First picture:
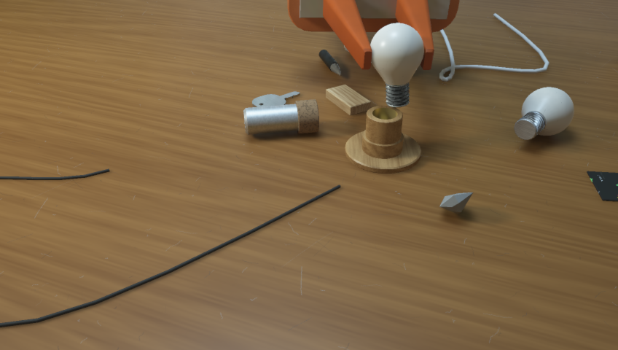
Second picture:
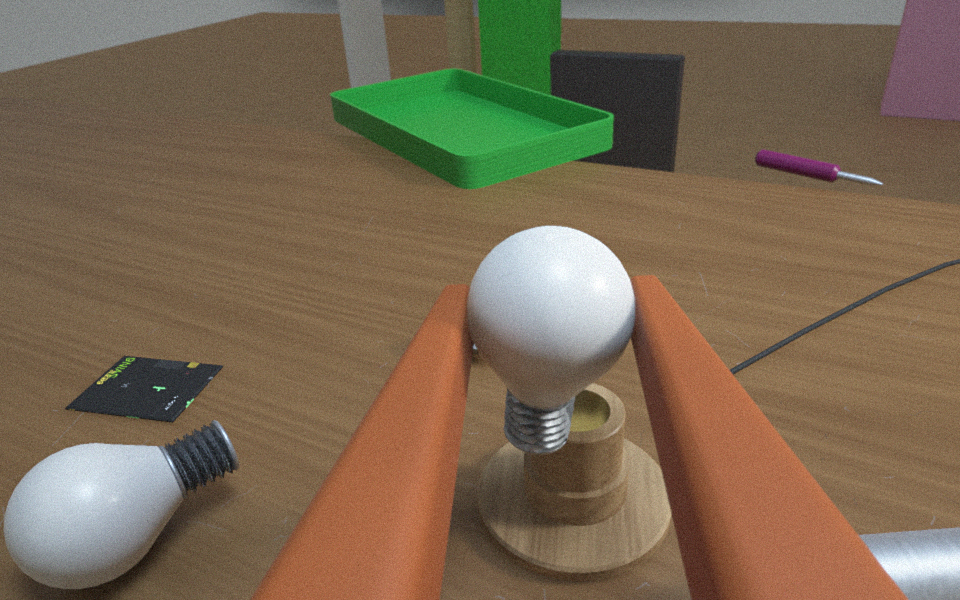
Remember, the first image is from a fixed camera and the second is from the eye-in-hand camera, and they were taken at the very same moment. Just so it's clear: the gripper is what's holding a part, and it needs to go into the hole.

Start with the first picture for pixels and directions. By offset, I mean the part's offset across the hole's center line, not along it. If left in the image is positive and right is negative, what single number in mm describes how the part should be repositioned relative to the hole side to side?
+9 mm
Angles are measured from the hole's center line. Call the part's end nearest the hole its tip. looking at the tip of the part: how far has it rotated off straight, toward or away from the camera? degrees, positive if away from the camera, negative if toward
-3°
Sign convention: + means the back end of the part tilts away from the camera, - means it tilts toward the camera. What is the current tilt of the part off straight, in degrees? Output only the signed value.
+3
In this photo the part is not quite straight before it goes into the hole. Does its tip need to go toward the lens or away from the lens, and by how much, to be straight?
Away from the lens, 3°
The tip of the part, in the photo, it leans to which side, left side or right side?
right
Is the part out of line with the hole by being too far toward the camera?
No
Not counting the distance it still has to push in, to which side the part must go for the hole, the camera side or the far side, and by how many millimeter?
To the camera side, 13 mm.
